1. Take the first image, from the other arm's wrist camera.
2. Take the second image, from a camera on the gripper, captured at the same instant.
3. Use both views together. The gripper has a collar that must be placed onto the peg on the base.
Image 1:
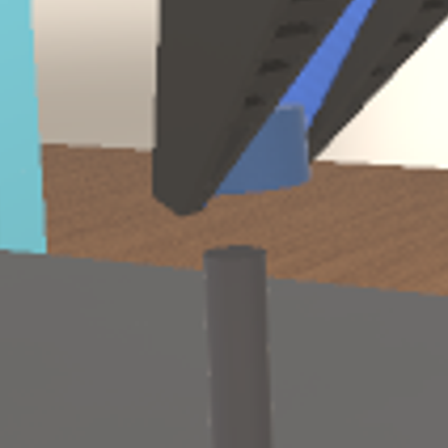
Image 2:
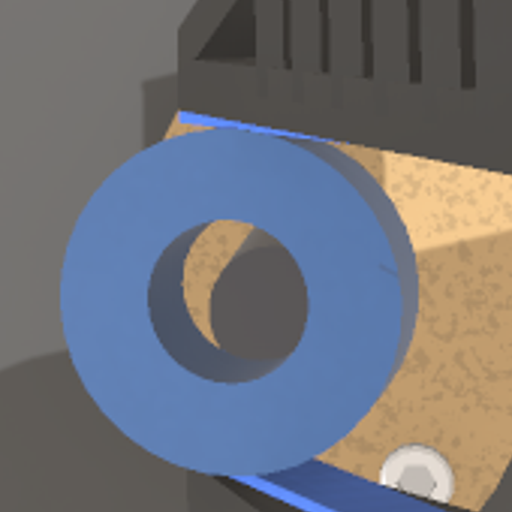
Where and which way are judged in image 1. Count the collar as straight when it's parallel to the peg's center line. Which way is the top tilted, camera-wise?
Away from the camera.
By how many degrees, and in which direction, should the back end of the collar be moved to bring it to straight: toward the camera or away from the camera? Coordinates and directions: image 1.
4°, toward the camera
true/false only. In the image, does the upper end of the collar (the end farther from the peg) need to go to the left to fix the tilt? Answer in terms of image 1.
false
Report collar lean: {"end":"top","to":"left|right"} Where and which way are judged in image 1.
{"end":"top","to":"left"}
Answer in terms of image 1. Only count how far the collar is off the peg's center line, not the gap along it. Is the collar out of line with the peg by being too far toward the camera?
No
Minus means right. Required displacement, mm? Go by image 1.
0.9 mm
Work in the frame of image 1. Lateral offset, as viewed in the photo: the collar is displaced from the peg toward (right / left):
Right
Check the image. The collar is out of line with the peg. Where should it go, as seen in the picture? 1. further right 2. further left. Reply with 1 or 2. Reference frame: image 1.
2
